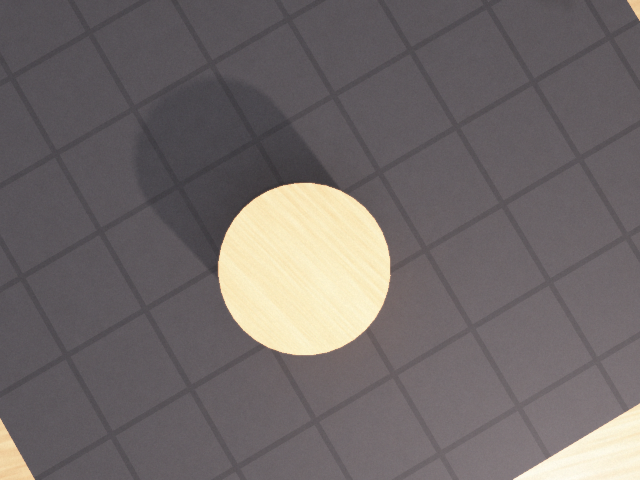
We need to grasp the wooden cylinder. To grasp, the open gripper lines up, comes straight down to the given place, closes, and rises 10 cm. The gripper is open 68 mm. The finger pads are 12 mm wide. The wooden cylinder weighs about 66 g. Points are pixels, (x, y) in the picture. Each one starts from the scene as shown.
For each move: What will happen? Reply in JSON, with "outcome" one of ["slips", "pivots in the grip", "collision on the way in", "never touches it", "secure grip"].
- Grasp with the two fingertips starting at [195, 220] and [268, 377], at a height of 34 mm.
{"outcome": "never touches it"}
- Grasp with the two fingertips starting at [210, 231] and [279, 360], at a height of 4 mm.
{"outcome": "slips"}
